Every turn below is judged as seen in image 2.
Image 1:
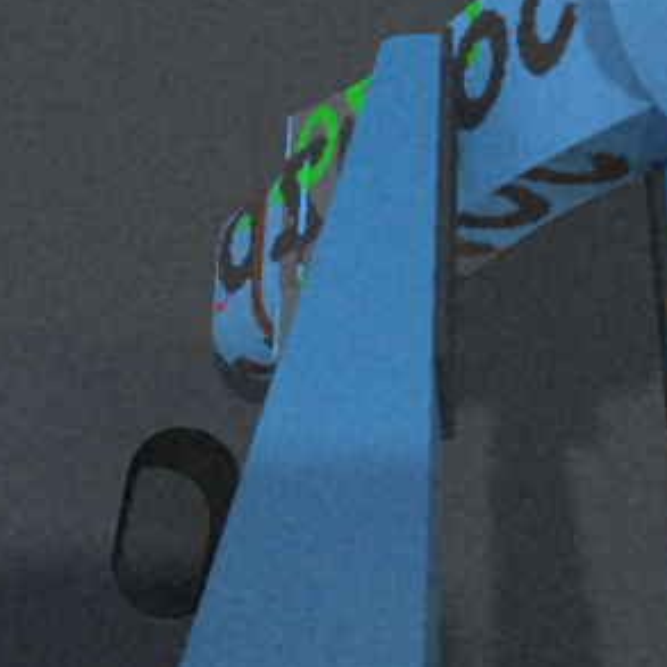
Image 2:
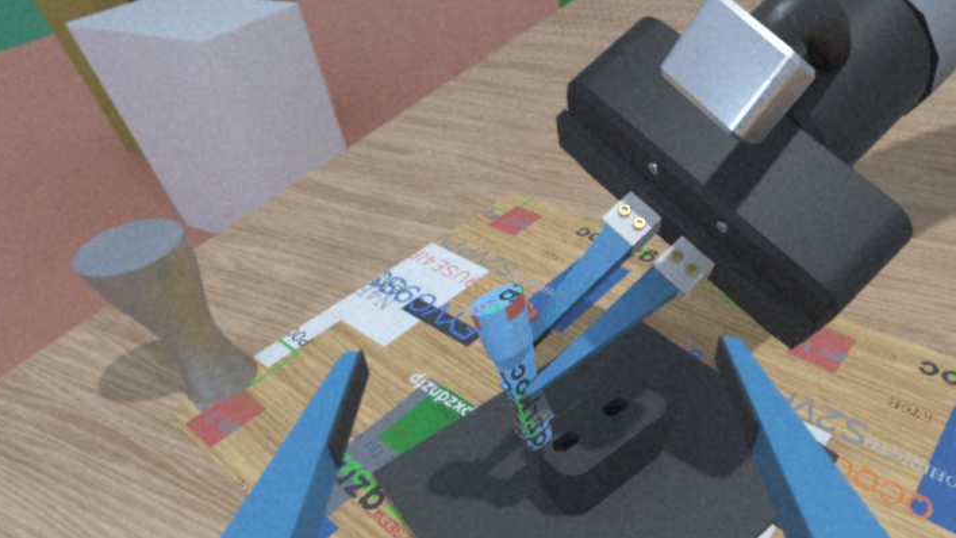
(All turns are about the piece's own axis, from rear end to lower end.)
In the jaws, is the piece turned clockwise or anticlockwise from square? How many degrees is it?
Clockwise, 2°
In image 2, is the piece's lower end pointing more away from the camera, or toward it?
Away
